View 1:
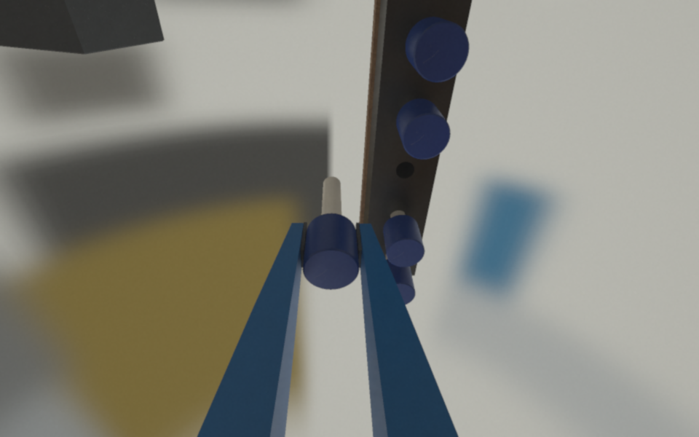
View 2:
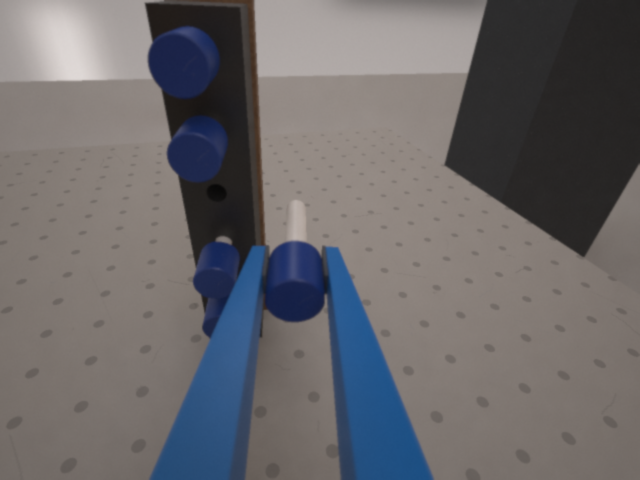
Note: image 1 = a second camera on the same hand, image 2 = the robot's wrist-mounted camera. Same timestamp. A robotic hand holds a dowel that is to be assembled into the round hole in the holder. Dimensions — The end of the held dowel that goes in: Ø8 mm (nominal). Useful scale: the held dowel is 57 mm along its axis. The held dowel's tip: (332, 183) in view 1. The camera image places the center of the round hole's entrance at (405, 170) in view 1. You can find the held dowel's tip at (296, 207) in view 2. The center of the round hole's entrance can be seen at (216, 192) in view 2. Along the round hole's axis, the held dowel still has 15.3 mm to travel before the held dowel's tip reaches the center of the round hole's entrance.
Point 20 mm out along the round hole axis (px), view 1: (411, 190)
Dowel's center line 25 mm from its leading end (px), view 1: (331, 214)
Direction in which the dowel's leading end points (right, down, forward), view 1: [-0.04, -0.57, 0.82]
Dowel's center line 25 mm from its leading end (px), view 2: (295, 241)
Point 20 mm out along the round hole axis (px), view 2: (209, 215)
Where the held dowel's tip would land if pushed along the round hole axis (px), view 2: (295, 191)
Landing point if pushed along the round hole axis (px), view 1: (333, 168)

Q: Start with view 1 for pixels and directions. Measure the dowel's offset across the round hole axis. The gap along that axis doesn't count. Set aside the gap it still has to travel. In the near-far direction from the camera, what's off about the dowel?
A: It's too near the camera.

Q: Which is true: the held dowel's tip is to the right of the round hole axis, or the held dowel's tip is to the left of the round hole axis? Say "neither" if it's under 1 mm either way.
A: Left

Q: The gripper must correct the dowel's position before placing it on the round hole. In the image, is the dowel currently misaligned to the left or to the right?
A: To the left
